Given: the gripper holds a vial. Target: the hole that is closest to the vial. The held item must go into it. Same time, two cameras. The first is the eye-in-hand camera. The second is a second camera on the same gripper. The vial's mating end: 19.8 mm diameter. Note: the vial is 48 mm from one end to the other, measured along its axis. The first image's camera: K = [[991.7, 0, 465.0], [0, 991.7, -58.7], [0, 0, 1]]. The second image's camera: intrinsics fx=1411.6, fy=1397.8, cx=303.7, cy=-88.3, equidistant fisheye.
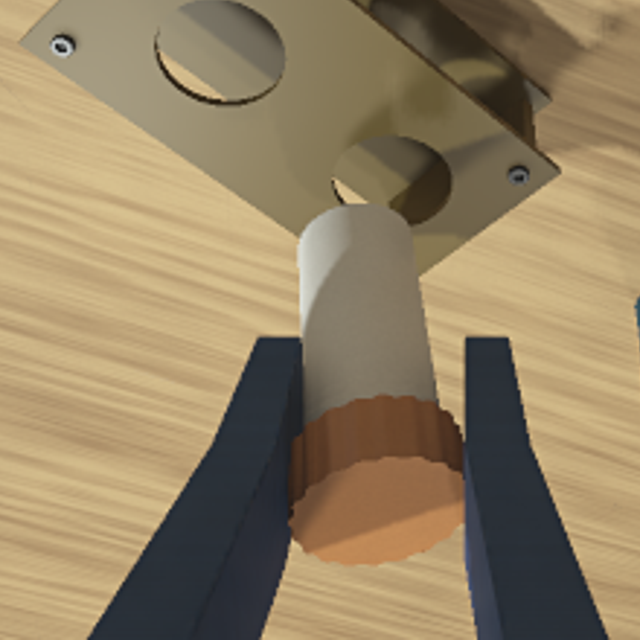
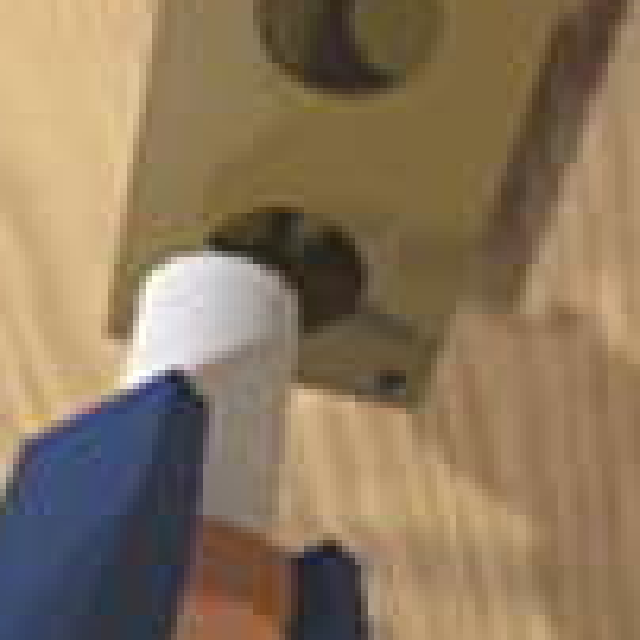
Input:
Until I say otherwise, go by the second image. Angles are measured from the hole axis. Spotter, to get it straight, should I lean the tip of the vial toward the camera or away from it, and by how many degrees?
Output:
Away from the camera, 8°
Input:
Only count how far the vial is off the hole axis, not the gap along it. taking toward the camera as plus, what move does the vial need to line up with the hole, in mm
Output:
-1.5 mm
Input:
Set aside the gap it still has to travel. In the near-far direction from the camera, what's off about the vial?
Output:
It's too near the camera.
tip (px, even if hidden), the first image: (355,240)
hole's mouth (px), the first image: (392,183)
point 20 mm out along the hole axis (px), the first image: (384,266)
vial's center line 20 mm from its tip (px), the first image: (364,335)
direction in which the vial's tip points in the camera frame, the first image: [-0.17, -0.50, 0.85]
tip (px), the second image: (221,301)
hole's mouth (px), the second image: (284,273)
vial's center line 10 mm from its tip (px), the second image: (211,362)
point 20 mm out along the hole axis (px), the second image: (259,372)
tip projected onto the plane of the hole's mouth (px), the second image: (236,251)
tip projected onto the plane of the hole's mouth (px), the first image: (361,198)
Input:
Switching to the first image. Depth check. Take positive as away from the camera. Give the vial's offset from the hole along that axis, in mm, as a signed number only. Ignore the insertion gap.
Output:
+4.4
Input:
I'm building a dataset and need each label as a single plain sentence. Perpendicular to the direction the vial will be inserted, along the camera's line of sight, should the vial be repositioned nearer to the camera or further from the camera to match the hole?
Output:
It should be repositioned nearer to the camera.
